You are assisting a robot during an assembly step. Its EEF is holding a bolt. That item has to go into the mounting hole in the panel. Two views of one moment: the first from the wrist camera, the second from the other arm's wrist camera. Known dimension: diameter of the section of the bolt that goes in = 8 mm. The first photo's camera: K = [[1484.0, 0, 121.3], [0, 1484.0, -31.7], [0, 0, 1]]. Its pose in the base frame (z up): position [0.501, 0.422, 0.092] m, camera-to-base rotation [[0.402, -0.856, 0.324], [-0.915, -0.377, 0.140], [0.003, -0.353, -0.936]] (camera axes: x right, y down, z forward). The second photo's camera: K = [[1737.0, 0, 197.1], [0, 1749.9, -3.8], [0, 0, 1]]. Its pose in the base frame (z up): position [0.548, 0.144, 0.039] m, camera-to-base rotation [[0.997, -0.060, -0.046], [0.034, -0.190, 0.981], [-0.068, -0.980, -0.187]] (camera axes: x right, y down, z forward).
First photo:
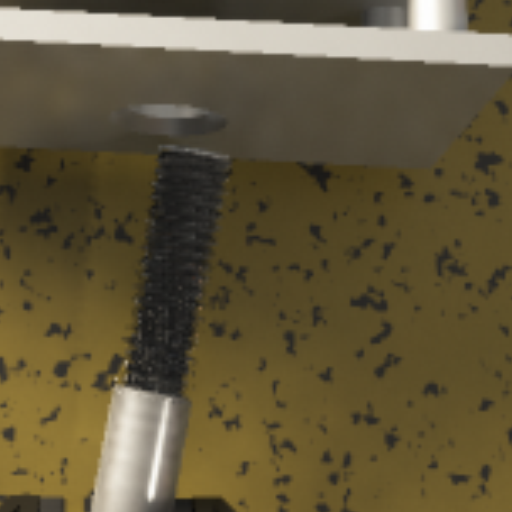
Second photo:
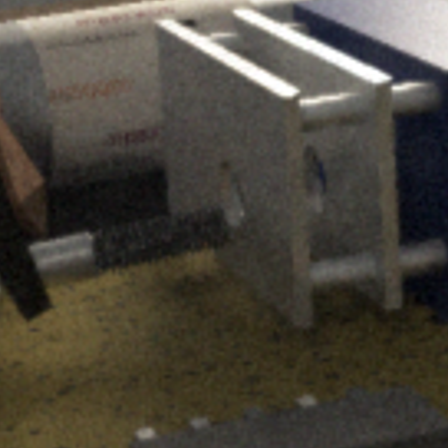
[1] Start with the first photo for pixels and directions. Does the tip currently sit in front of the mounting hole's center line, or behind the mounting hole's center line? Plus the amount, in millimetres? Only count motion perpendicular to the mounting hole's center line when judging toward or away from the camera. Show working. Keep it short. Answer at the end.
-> The first photo: tip at (195,153), mounting hole at (168,120)
The second photo: tip at (226,224), mounting hole at (230,193)
Let g be the gap along the axis, d the offset away from the first photo's camera, and s the offset to the right in the first photo
s ≈ 2.9 mm
In the first photo it looks 3.2 mm out along the axis: 0.97 g + 0.26 d = 3.2
In the second photo it looks 5.1 mm across the axis (down is positive): 0.96 d + 0.28 s = 5.1
Solving: g = 2.1 mm, d = 4.5 mm
Final answer: behind, 4.5 mm
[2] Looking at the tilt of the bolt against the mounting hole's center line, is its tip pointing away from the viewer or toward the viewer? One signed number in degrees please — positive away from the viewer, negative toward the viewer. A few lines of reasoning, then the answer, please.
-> If it were straight, the bolt would be seen about 76° from end-on
It's seen about 82° from end-on
Its back end leans 82 - 76 = 6° away from the viewer, so its tip points toward the viewer
Final answer: -6
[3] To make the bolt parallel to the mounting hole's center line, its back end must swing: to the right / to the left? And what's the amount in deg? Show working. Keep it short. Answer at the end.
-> Tip at (195,153)
30 mm back along its center line: (141,460)
If it were straight, that would be at (184,465)
The difference has a component of 43.5 px to the left
At about 10.54 px/mm, that's 43.5 / 10.54 = 4.1 mm
Its back end leans asin(4.1 / 30) = 8° that way, so its tip points to the right
Final answer: right, 8°
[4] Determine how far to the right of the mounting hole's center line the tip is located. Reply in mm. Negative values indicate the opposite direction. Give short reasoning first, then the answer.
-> Tip at (195,153), mounting hole at (168,120)
Gap along the axis ≈ 2.1 mm
Pushed straight in, it lands at (196,133)
Its miss has a component of 28.9 px to the right
Scale that way ≈ 9.99 px/mm
Offset = 28.9 / 9.99 = 2.9 mm
Final answer: 2.9
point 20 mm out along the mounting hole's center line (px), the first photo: (158,327)
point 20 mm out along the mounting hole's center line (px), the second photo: (120,211)
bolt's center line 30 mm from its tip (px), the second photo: (55,263)
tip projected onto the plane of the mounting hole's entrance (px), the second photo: (238,222)
